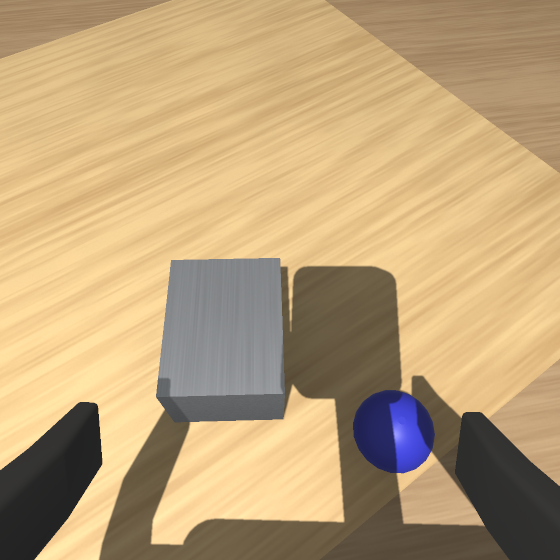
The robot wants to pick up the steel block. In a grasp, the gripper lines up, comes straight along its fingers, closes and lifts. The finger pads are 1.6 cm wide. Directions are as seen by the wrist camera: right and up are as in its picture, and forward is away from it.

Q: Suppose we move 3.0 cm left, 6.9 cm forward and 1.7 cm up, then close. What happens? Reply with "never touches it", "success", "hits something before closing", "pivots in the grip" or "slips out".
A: success

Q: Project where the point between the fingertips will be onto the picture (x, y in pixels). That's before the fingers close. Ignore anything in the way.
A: (196, 326)

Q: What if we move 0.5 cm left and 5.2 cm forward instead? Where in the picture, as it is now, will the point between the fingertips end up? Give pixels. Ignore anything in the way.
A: (262, 384)

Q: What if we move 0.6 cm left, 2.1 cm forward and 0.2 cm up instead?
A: (255, 404)

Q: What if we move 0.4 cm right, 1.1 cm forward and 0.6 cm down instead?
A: (296, 448)

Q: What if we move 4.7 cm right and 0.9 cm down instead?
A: (499, 482)

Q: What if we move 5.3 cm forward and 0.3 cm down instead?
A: (279, 392)
